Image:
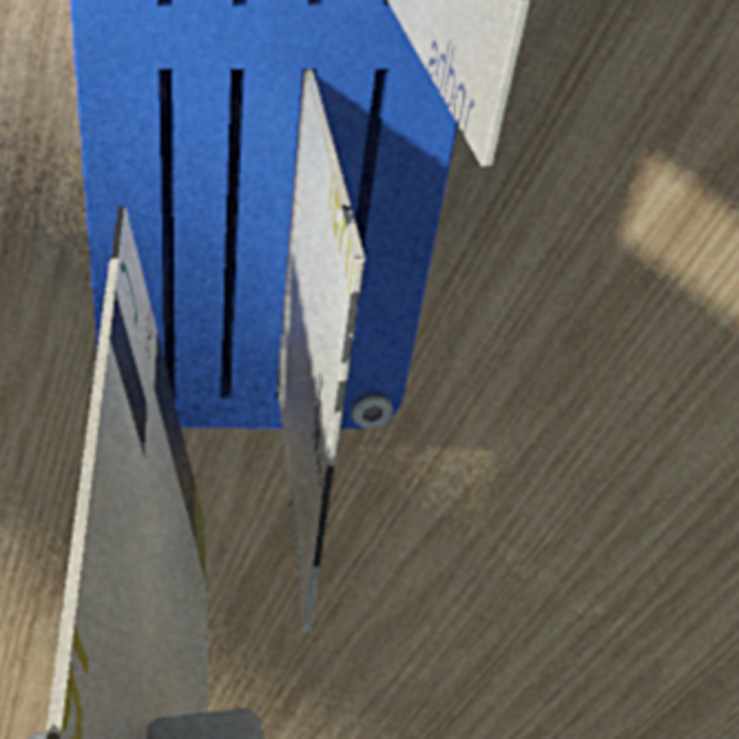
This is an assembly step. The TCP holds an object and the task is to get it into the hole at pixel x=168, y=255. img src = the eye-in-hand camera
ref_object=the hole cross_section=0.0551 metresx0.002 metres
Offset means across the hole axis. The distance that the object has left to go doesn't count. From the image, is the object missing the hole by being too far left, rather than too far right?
No
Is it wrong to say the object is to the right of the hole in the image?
No
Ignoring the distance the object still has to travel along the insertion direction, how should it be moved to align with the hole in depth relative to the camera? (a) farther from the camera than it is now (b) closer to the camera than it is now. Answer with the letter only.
b
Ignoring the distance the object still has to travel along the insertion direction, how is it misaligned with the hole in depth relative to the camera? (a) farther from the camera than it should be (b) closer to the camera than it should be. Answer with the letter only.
a
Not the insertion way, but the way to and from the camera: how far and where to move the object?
8 mm closer to the camera
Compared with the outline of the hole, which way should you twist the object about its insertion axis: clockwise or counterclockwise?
Twist it clockwise.
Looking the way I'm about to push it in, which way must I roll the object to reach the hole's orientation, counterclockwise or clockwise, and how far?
Clockwise, 11°.
